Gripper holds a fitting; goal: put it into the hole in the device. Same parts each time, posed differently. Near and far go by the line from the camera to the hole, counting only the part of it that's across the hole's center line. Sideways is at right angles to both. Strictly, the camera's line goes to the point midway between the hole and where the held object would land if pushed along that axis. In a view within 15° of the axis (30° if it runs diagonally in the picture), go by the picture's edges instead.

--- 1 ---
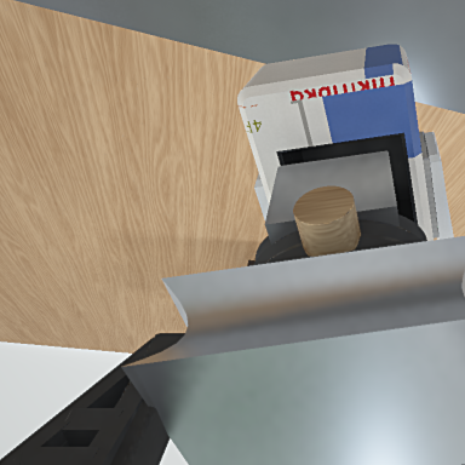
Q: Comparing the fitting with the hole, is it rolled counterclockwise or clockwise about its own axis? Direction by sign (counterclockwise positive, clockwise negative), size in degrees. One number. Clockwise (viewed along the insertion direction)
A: -2
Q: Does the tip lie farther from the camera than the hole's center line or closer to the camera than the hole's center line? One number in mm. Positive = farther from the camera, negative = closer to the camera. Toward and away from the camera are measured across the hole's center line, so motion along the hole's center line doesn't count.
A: -0.3
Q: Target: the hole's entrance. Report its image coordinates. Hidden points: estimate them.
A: [351, 197]

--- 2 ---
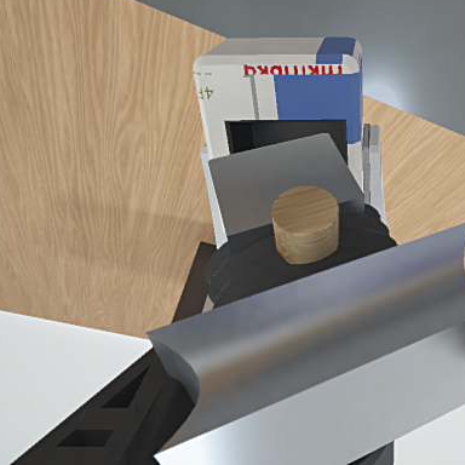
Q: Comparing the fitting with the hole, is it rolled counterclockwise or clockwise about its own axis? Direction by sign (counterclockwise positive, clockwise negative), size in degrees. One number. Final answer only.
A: 0
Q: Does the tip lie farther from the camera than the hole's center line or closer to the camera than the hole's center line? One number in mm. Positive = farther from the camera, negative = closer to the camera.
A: -5.6
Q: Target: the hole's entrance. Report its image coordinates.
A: [290, 173]

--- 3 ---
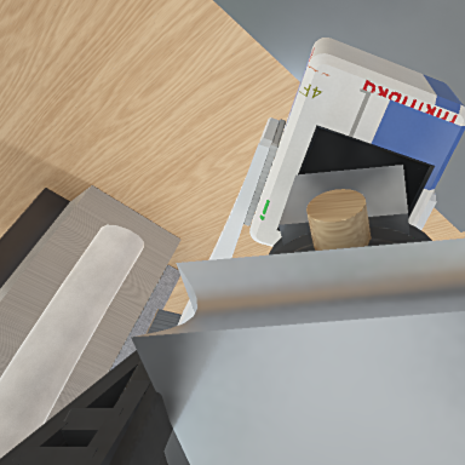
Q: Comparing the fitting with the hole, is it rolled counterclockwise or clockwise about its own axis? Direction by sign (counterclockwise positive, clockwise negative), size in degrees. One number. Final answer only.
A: +29
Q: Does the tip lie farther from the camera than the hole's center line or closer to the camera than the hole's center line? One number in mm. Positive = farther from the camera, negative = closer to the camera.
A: +3.3
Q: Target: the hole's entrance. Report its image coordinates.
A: [354, 198]

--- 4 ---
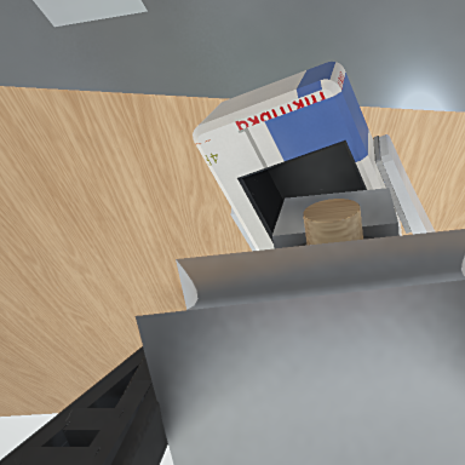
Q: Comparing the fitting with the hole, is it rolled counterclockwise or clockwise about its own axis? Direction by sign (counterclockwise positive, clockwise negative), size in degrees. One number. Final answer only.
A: -16
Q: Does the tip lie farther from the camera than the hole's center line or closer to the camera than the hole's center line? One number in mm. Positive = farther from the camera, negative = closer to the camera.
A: +2.2
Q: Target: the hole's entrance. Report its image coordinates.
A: [314, 207]

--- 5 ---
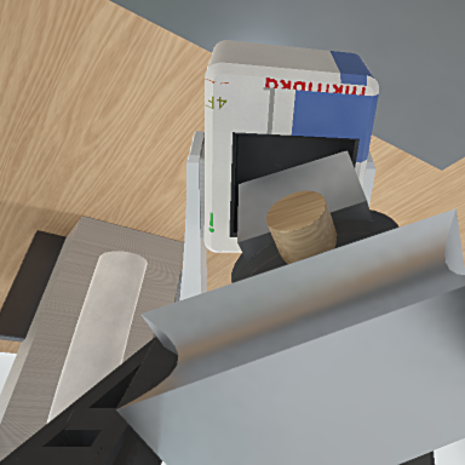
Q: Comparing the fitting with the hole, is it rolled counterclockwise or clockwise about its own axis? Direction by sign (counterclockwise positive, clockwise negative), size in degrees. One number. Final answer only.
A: +22
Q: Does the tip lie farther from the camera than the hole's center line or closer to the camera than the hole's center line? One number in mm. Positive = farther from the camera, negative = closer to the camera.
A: +0.6
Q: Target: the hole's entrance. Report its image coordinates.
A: [293, 189]

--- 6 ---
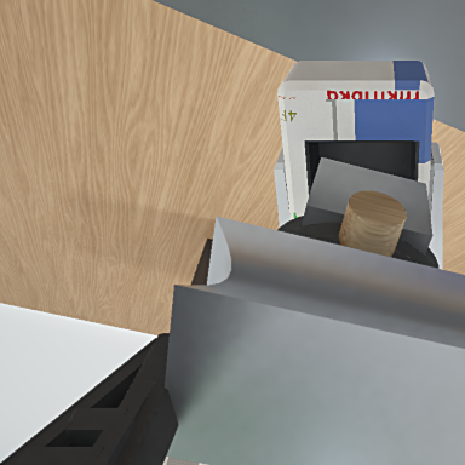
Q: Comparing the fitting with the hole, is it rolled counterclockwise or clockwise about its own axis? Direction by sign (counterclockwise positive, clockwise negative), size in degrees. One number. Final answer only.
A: -15
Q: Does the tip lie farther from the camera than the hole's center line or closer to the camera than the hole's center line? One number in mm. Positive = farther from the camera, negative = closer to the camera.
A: -3.3
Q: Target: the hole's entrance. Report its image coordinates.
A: [362, 190]

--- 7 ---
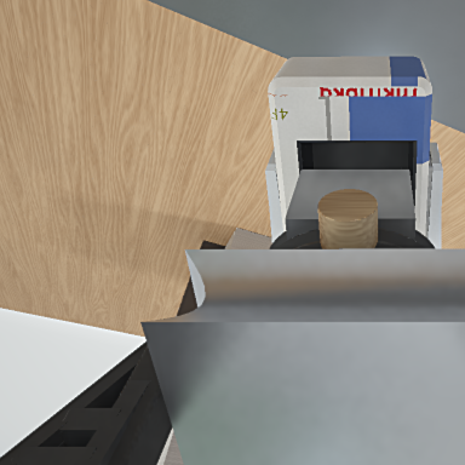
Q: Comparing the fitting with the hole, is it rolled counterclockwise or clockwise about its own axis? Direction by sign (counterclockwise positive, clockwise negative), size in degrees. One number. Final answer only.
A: 0
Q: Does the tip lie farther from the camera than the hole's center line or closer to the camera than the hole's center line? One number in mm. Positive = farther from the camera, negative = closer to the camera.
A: 0.0
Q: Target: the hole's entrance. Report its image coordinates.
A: [358, 192]

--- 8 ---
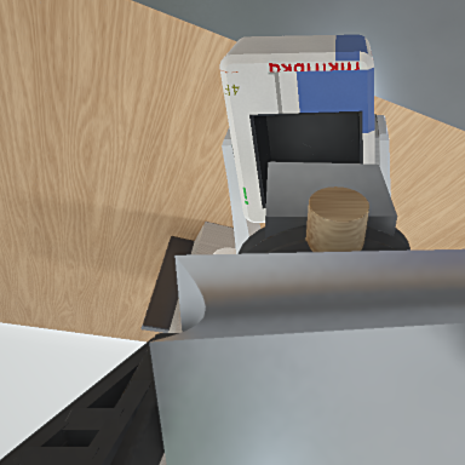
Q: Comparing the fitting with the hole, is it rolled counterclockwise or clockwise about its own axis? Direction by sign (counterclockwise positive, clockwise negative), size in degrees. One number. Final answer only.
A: -8
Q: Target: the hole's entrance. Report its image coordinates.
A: [310, 162]
